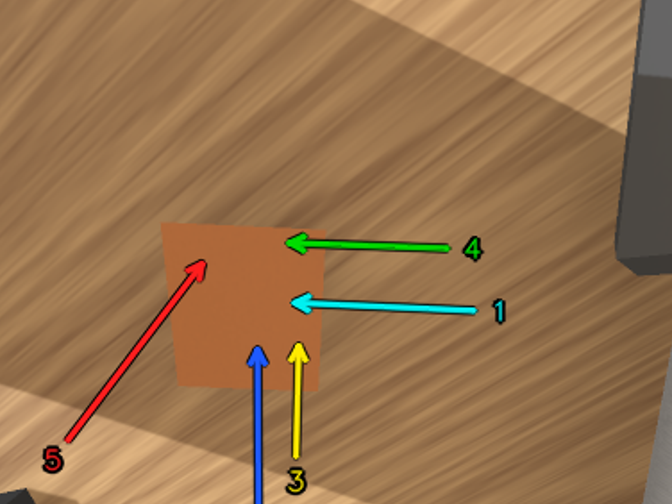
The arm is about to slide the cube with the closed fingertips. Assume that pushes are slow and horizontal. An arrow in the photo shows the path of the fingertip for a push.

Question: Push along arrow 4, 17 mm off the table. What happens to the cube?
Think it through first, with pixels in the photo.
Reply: The push goes from (447, 248) to (289, 242).
In the photo, it goes mostly left.
The center of mass is at (254, 305). Projected to the push's height, it's at (251, 309).
The push's line passes above the center of mass.
Pushing left, above the center of mass, turns it counterclockwise.
Answer: It slides, and turns counterclockwise by about 35° (seen from above).
